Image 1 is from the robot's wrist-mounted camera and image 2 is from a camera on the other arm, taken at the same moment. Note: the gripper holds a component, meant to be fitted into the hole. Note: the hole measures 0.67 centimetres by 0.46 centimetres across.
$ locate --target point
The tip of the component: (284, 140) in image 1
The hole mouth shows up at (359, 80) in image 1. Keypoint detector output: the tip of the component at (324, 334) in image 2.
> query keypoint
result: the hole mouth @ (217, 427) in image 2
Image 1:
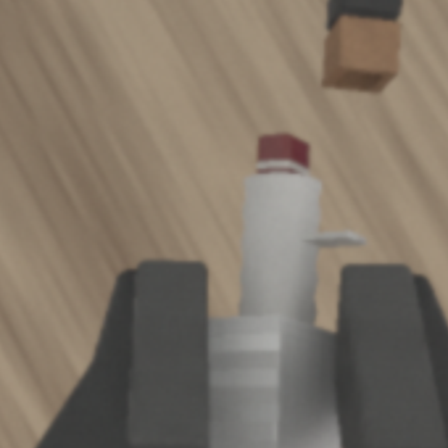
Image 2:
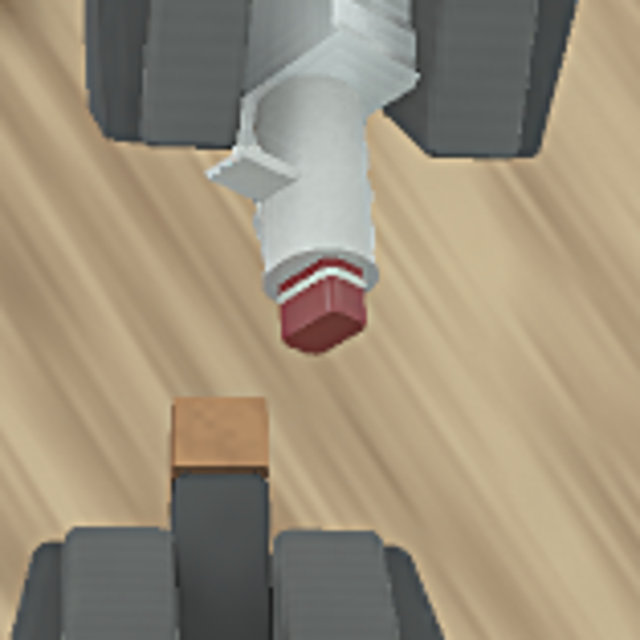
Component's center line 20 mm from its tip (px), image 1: (277, 311)
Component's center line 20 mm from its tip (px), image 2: (309, 124)
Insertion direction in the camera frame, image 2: [-0.02, 0.89, -0.45]
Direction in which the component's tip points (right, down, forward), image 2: [0.01, 0.90, -0.44]
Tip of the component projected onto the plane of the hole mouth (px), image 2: (327, 425)
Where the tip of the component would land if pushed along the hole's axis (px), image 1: (289, 71)
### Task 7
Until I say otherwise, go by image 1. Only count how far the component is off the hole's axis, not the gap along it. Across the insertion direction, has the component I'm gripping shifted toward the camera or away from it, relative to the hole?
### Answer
It has shifted toward the camera.
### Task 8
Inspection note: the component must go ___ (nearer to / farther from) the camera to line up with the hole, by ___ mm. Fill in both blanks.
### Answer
Farther from, 2.1 mm
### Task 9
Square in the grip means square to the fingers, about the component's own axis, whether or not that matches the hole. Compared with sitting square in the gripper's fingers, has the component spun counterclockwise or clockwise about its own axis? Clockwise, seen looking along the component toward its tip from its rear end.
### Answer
Counterclockwise
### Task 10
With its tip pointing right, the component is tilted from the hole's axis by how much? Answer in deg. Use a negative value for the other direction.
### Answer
-1.8
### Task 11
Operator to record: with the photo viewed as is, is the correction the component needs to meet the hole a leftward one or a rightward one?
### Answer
Rightward
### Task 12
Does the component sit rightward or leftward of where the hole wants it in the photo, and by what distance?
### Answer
Leftward, 8.2 mm
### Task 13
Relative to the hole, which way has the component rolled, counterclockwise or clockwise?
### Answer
Counterclockwise
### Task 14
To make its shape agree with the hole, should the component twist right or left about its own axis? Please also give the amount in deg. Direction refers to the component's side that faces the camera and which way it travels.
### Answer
38.7° right
